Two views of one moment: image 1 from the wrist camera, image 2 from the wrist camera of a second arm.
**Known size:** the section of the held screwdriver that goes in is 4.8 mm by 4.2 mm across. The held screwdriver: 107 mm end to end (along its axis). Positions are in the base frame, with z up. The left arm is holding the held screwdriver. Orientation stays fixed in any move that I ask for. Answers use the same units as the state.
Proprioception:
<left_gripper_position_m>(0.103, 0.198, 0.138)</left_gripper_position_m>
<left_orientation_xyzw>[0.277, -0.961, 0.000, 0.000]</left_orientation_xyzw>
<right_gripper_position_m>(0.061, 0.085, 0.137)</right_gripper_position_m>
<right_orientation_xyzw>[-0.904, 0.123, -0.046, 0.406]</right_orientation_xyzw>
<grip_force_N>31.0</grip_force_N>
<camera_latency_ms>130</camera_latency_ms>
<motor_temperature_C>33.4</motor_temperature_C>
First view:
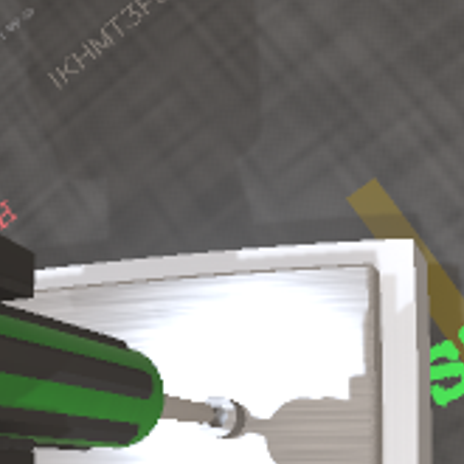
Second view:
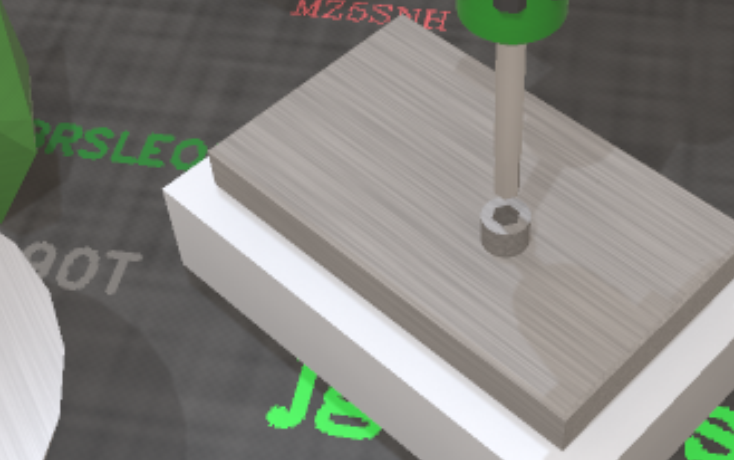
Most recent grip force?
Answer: 31.0 N
